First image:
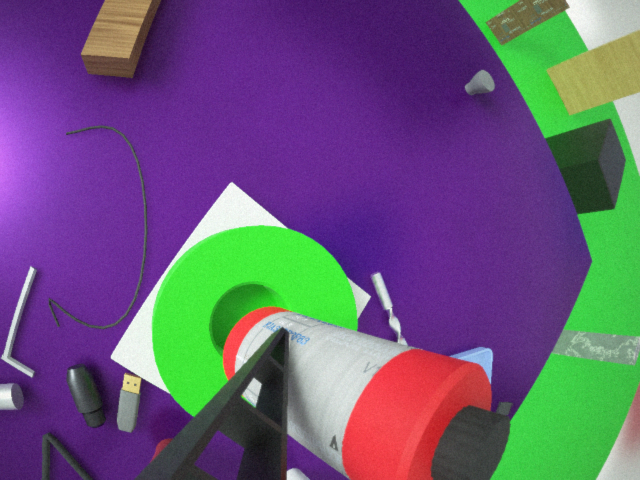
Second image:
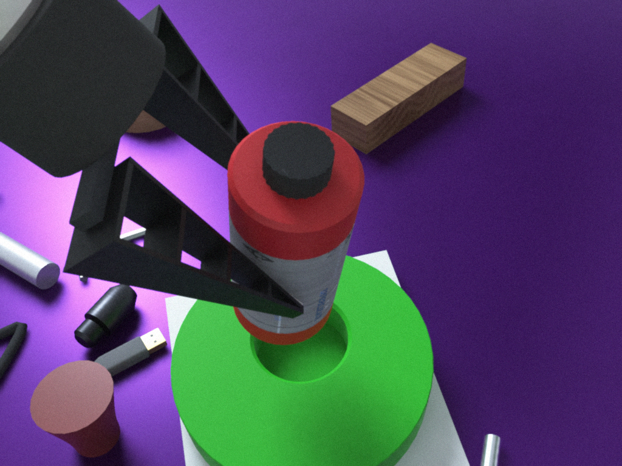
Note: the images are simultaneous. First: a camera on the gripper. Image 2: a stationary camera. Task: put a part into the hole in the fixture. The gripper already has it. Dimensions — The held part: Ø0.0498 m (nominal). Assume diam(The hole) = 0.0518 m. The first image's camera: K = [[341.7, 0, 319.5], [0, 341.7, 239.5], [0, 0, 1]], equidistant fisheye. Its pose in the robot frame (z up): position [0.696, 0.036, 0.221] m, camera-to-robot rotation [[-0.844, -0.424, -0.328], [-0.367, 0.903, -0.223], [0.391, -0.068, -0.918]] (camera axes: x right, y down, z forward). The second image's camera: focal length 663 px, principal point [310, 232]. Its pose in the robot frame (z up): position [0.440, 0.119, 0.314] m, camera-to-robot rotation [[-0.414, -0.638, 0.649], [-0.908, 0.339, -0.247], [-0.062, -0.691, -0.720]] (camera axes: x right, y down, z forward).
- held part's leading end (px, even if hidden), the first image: [266, 353]
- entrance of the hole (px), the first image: [253, 325]
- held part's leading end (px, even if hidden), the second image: [282, 299]
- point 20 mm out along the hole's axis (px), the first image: [263, 333]
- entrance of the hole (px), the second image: [300, 336]
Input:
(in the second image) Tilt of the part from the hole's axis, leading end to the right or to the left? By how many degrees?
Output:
6° left
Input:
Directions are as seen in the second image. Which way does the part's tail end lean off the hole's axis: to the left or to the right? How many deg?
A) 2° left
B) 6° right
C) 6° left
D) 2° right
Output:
B
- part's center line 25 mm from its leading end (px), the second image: [285, 276]
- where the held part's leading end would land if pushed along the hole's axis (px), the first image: [245, 334]
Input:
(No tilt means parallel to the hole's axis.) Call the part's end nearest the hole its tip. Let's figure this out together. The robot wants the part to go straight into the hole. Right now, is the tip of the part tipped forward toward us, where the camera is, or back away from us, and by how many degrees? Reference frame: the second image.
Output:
Back away from us, 7 degrees.
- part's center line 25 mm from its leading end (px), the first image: [293, 368]
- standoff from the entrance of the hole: 38.8 mm
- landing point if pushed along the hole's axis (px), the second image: [287, 337]
